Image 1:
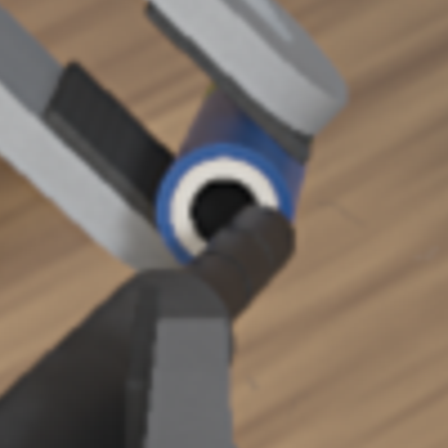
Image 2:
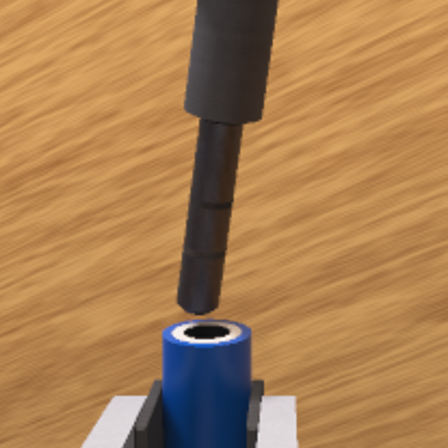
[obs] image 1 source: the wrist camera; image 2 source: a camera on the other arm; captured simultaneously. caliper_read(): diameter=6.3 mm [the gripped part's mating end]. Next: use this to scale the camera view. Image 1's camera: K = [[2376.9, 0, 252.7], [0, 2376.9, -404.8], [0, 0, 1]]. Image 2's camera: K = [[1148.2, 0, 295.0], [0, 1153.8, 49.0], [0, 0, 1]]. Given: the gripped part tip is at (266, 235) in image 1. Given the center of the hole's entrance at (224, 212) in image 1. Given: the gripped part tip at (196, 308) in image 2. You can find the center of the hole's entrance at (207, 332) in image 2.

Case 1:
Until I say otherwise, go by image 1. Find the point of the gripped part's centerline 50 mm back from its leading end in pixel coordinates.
(83, 425)

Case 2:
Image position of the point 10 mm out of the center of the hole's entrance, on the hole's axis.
(214, 241)

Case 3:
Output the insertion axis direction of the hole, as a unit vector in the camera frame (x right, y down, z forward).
[0.08, 0.00, 1.00]

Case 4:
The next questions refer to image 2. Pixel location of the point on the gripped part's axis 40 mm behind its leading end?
(232, 43)

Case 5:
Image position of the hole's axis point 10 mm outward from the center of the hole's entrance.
(206, 263)

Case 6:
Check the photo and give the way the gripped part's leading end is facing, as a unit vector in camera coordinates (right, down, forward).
[-0.14, 0.97, 0.19]

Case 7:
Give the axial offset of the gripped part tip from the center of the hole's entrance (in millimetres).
2.3 mm

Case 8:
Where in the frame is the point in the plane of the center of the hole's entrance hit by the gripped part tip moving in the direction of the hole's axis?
(196, 324)

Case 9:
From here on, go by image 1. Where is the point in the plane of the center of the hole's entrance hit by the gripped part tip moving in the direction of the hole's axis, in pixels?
(268, 228)

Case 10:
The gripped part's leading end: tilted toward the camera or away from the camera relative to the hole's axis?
toward

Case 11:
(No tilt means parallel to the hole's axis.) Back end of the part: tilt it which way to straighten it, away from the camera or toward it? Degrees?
Toward the camera, 4°

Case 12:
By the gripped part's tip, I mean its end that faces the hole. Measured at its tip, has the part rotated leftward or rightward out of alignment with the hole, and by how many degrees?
Rightward, 10°

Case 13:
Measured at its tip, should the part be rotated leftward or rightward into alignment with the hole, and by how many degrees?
Leftward, 10°
